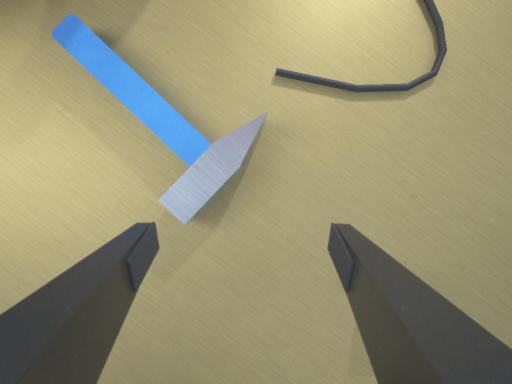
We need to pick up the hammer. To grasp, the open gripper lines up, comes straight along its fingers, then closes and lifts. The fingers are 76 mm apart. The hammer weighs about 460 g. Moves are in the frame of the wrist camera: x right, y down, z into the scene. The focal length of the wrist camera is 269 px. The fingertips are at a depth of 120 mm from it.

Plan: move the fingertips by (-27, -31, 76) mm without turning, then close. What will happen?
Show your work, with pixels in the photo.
Open fingertips: (159, 175) and (264, 175)
Their height above the table: 25 mm
Way in: clear.
The fingers overlap it by 4 mm from their tips.
They meet a corner or a slope.
That's too steep for friction to hold.
Answer: It slips out of the fingers as they lift.

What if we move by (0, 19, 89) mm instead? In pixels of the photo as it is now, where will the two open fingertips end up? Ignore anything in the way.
(199, 240) and (297, 241)

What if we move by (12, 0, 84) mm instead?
(214, 217) and (315, 217)

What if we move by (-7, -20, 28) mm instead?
(163, 189) and (302, 190)

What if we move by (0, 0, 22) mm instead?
(173, 228) and (317, 229)
